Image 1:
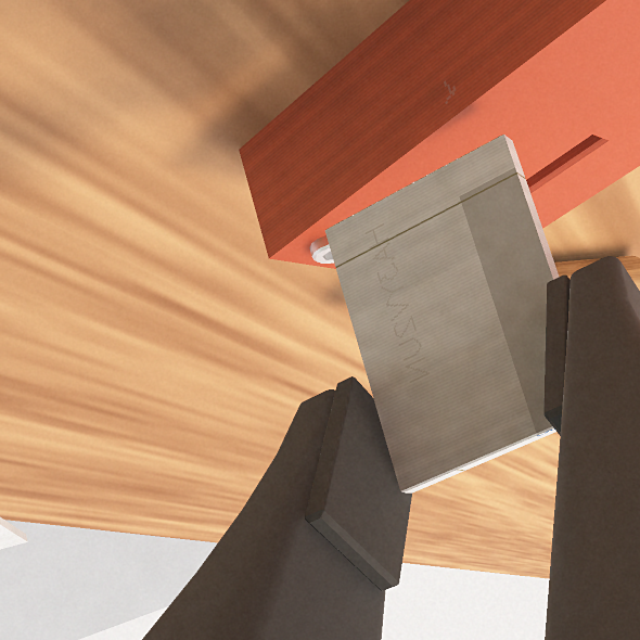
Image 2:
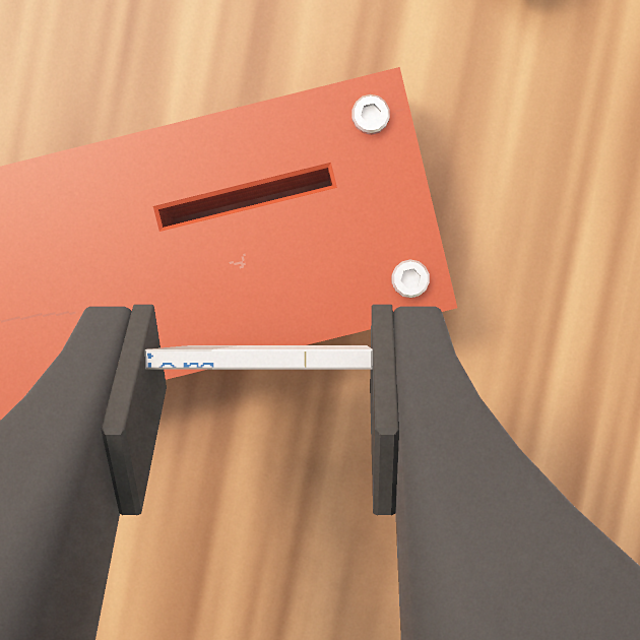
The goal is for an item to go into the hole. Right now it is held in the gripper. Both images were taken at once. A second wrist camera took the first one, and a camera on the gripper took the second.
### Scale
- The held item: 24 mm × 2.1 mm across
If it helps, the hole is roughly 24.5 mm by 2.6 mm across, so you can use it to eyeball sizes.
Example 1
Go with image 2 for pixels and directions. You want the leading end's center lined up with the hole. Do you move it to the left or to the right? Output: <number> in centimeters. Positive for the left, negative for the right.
0.49

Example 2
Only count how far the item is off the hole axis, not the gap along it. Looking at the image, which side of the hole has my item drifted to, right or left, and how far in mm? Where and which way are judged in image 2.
Right, 4.9 mm

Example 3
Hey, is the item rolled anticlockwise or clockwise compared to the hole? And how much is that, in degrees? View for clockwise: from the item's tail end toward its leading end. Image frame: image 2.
clockwise, 14 degrees

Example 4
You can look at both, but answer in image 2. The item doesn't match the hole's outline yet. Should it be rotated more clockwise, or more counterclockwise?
It should be rotated more counterclockwise.

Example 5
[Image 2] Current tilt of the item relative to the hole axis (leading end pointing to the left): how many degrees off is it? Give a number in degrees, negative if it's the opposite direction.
0

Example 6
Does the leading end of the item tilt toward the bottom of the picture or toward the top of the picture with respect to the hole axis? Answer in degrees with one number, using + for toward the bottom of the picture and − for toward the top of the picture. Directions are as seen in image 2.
0

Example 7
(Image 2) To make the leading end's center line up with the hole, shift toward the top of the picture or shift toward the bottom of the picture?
up
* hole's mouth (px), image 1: [524, 189]
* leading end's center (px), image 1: [415, 185]
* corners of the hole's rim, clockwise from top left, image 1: [452, 233], [591, 137], [603, 141], [464, 235]
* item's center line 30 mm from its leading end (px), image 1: [495, 435]
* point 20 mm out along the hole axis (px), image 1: [573, 330]
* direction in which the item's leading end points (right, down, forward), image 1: [-0.31, -0.92, 0.24]
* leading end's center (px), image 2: [278, 353]
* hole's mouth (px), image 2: [245, 197]
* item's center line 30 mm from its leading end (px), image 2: [260, 358]
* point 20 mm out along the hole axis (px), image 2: [228, 175]
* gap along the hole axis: 0.41 cm
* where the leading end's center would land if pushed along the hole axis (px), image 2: [280, 352]
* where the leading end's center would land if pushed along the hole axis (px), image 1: [405, 153]
